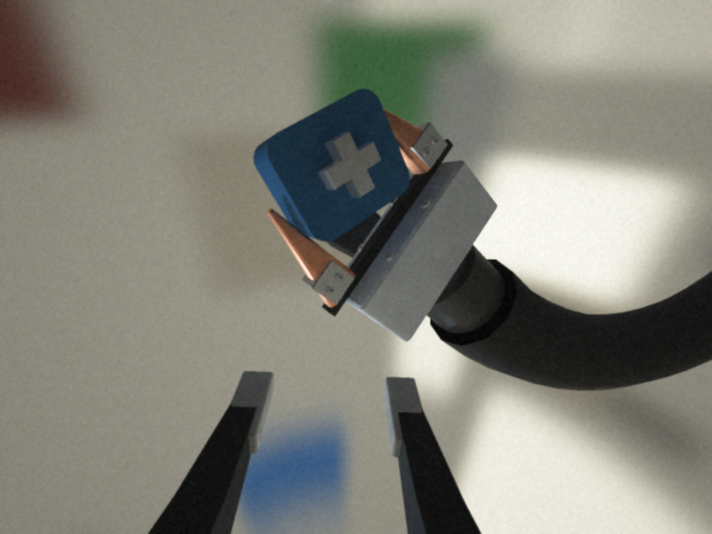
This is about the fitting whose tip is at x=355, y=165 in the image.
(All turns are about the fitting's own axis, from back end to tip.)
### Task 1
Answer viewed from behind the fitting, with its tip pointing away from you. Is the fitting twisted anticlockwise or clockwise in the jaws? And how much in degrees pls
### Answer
21° anticlockwise

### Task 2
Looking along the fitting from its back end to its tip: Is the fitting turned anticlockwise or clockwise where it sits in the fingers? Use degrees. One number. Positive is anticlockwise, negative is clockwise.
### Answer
21

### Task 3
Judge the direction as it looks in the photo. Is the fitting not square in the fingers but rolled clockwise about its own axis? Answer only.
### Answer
yes

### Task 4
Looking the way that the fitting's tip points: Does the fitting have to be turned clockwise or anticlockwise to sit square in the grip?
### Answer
clockwise
